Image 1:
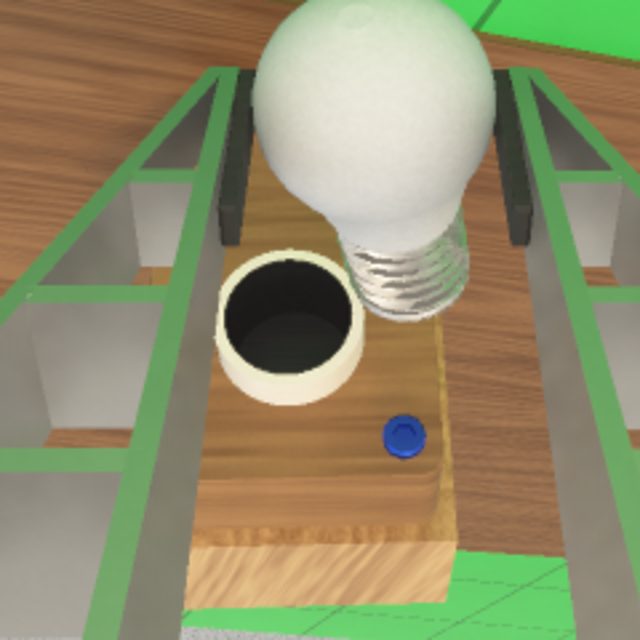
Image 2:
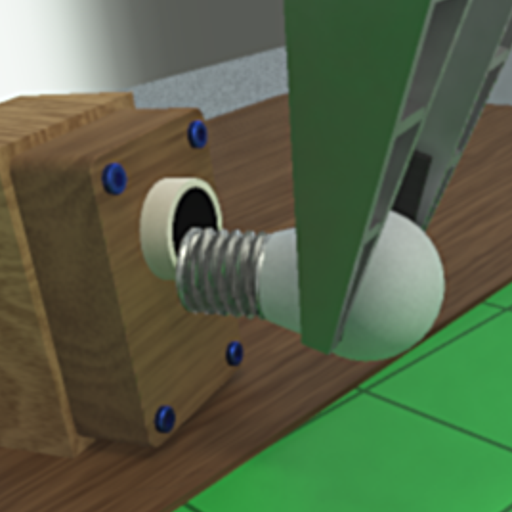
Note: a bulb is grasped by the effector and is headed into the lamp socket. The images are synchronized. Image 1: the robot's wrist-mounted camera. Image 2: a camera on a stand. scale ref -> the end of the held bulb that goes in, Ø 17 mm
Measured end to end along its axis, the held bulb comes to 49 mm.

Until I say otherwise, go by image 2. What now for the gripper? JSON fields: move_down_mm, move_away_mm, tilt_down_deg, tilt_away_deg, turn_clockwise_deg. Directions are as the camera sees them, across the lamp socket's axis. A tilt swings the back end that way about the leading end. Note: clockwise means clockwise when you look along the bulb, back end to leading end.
{"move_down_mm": -8.0, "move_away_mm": 15.4, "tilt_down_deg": -1, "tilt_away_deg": -10, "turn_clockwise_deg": 0}
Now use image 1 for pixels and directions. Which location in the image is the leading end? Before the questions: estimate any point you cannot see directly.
(410, 272)
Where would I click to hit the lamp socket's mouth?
(288, 315)
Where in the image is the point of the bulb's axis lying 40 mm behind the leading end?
(367, 74)
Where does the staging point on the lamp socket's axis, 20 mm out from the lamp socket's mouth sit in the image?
(280, 243)
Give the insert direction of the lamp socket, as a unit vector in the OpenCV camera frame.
[0.01, 0.59, 0.81]
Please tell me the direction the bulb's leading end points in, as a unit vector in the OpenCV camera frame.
[0.15, 0.65, 0.75]
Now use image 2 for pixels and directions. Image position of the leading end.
(191, 270)
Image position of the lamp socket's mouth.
(195, 230)
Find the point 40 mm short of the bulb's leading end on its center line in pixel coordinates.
(392, 286)
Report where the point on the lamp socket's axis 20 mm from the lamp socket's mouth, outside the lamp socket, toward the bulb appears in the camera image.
(279, 234)
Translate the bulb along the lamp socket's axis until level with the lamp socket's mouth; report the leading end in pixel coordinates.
(153, 267)
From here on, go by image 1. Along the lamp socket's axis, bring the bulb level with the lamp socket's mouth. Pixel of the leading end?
(408, 303)
